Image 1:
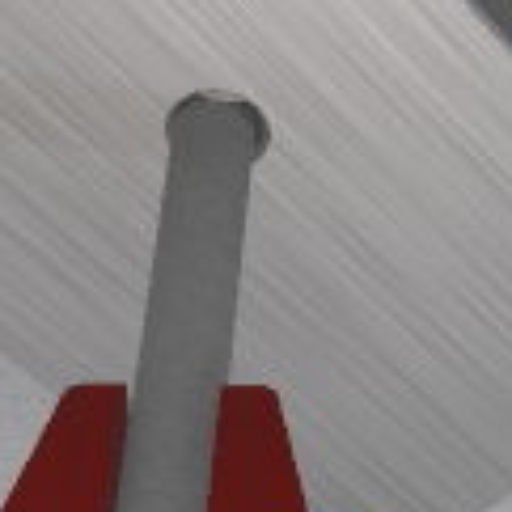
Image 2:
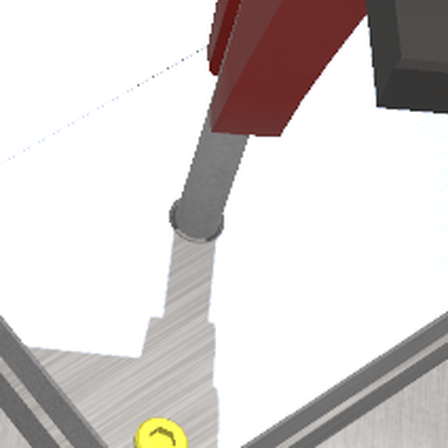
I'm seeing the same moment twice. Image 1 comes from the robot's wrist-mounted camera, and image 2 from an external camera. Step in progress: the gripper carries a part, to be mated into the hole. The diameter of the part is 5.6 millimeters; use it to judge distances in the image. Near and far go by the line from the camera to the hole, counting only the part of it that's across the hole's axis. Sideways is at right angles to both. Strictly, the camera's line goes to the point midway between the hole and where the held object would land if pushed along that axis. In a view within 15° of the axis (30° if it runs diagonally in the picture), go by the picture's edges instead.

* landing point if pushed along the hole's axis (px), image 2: [196, 220]
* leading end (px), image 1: [213, 133]
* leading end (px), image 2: [197, 219]
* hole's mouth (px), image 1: [217, 132]
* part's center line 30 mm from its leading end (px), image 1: [173, 448]
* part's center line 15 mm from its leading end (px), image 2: [218, 155]
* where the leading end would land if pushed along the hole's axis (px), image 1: [213, 132]
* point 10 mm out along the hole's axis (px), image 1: [205, 227]
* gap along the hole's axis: 0.2 mm
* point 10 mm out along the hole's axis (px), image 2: [211, 176]
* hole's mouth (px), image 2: [196, 218]
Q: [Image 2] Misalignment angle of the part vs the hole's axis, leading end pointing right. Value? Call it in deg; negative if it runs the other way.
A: 0
